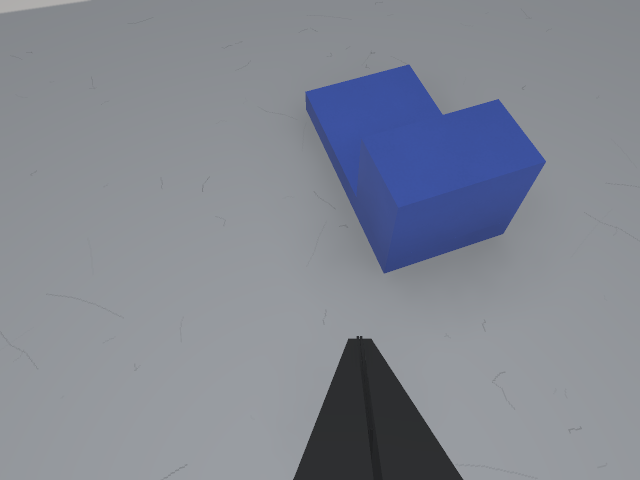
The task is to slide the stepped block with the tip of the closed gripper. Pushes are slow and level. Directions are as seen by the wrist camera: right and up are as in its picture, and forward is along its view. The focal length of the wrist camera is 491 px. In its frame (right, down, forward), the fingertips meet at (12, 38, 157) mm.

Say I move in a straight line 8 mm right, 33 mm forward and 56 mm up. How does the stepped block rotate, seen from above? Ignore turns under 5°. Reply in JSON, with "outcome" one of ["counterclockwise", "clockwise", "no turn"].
{"outcome": "no turn"}

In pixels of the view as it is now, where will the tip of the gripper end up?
(374, 192)

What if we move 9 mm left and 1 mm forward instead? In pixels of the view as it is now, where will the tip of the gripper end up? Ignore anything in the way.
(331, 356)

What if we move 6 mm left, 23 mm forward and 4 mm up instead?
(338, 331)

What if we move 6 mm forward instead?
(357, 353)
